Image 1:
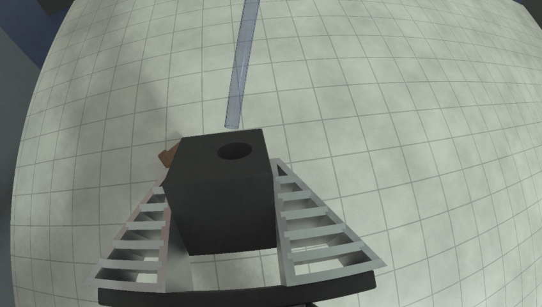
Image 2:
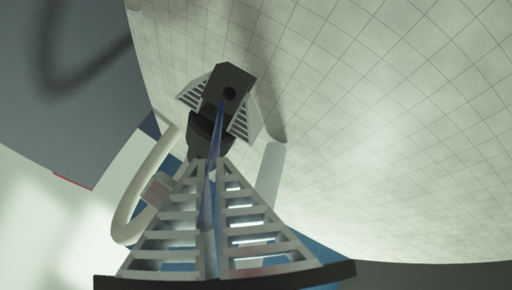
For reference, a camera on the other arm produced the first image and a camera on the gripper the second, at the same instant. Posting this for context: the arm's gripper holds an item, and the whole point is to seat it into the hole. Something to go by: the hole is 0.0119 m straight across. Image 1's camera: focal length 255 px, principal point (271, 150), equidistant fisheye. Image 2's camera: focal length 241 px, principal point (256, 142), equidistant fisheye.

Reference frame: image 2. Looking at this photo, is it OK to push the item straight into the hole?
No. Swing the item's back end 17 degrees left, pivoting on its tip. Move the item 3 mm right and 6 mm up in the image. Then guide it straight in.
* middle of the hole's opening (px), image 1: (234, 150)
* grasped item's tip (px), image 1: (231, 127)
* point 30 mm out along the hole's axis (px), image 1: (223, 59)
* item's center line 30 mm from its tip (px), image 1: (248, 23)
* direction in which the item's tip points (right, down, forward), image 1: [-0.17, 0.93, 0.31]
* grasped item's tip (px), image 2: (221, 104)
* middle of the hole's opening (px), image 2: (229, 93)
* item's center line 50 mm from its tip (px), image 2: (218, 123)
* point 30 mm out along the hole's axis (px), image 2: (216, 102)
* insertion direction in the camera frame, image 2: [0.19, -0.38, 0.91]
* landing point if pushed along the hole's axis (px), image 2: (226, 100)
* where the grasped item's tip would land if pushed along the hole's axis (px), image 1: (236, 160)
